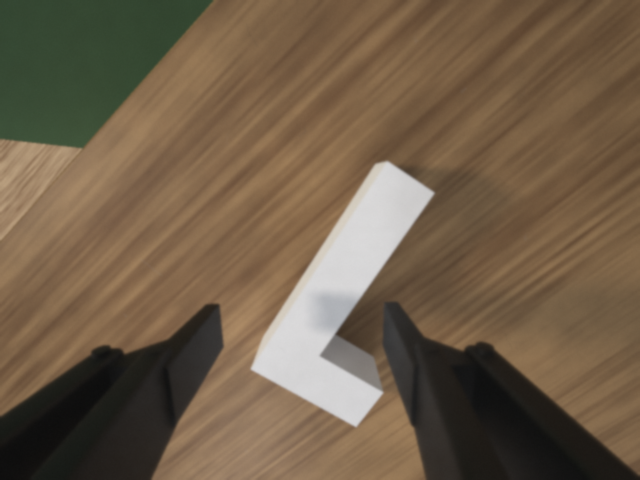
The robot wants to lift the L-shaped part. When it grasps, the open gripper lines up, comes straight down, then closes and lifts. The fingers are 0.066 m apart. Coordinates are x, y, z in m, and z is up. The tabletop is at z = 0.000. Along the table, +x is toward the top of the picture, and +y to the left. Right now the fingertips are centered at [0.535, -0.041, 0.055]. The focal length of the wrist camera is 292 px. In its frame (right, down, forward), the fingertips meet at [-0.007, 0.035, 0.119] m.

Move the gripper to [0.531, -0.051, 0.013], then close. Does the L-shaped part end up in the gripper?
Yes.
